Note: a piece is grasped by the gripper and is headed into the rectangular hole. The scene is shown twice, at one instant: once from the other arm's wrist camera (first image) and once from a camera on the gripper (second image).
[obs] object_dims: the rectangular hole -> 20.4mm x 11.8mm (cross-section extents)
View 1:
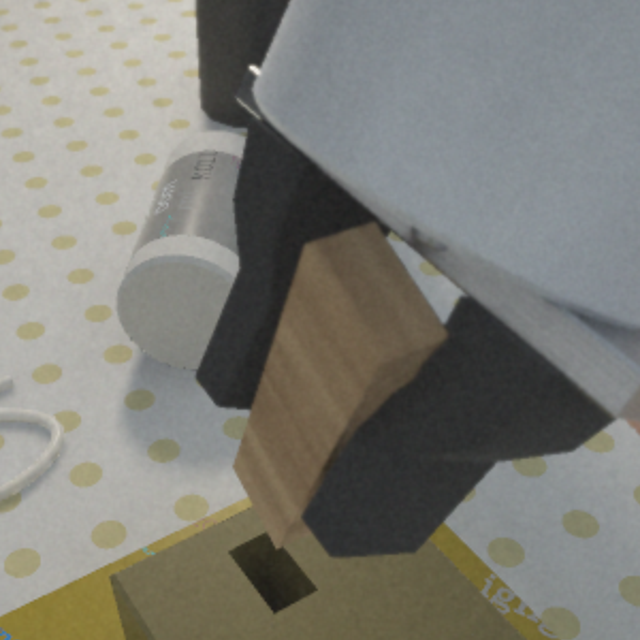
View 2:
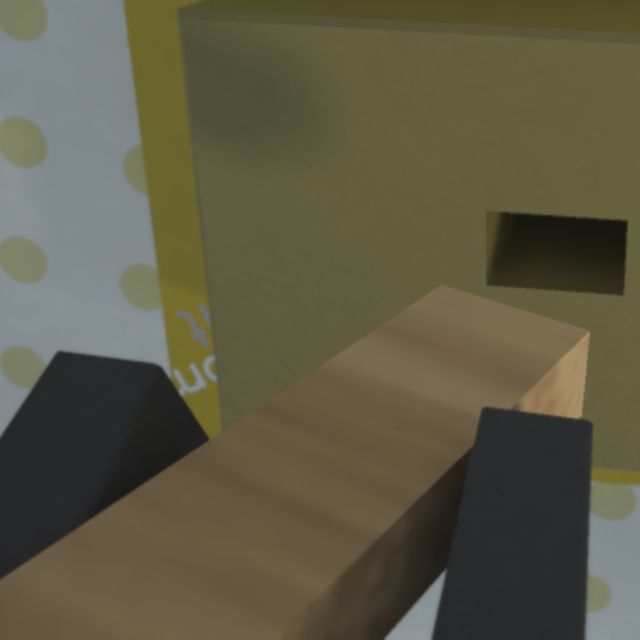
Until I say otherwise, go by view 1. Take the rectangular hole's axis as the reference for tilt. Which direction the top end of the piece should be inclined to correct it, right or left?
It should be inclined to the left.
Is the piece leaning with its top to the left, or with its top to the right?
Top to the right
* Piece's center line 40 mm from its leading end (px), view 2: (271, 557)
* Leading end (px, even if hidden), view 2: (514, 345)
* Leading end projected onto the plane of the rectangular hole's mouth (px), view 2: (545, 254)
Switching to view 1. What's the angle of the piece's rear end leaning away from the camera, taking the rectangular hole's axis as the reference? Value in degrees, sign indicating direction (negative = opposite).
-17
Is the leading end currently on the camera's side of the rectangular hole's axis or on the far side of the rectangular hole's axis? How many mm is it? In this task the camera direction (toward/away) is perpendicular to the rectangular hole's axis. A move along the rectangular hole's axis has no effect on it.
Camera's side, 1.1 mm
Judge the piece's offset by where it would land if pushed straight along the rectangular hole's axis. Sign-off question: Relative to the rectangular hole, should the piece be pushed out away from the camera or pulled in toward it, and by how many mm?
Out away from the camera, 1.1 mm
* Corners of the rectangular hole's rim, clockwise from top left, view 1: (227, 551), (270, 530), (318, 590), (274, 614)
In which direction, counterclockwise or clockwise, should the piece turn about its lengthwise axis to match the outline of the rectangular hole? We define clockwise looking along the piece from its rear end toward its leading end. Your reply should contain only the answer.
Counterclockwise
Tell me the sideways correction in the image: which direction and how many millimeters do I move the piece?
Left, 1.0 mm
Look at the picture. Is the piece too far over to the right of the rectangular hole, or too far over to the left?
right
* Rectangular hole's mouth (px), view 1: (272, 570)
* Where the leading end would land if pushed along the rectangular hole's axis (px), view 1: (276, 574)
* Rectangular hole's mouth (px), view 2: (555, 253)
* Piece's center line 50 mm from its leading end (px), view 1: (337, 373)
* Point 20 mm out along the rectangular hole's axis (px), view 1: (271, 515)
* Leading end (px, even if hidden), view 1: (276, 499)
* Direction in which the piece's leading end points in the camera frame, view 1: [-0.16, 0.39, 0.91]
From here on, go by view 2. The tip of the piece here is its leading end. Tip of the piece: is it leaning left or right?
Right.
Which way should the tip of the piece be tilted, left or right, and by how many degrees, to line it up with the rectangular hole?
Left, 19 degrees
